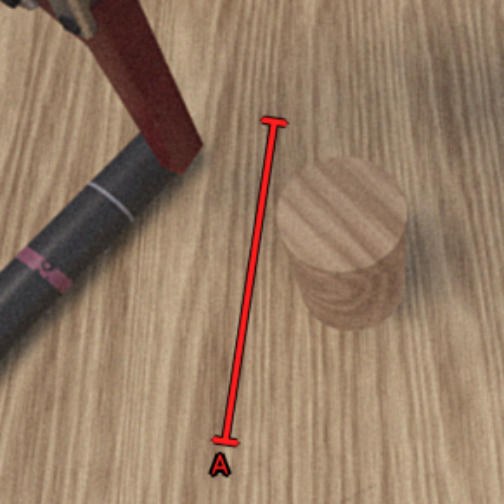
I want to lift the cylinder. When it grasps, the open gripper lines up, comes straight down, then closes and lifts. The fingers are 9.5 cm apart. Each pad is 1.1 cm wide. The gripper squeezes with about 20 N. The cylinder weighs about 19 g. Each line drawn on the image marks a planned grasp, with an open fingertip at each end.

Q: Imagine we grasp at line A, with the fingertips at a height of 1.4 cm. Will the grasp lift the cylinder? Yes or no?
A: No
